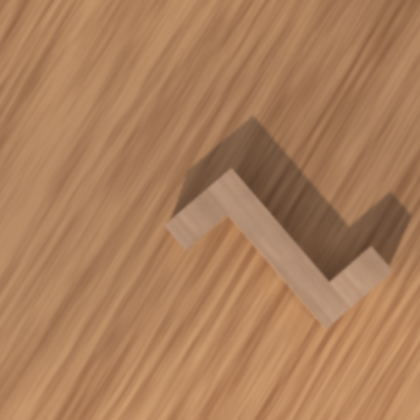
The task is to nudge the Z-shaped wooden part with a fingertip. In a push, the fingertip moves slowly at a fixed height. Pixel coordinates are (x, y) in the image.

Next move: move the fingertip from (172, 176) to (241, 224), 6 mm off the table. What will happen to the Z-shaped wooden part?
It slides along with almost no turn.
